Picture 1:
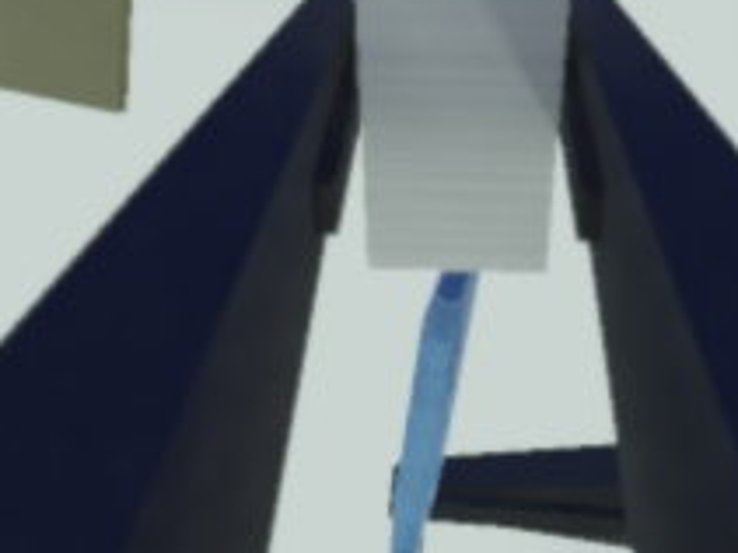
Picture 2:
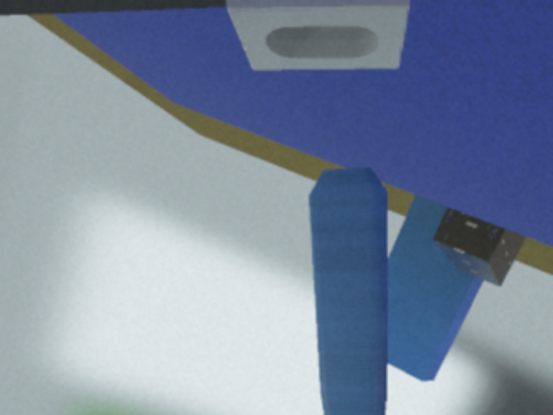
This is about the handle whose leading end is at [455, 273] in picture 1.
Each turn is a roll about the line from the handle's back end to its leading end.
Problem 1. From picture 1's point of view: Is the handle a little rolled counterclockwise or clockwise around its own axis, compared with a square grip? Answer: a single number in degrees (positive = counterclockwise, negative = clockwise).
-14

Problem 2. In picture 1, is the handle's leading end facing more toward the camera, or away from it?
toward
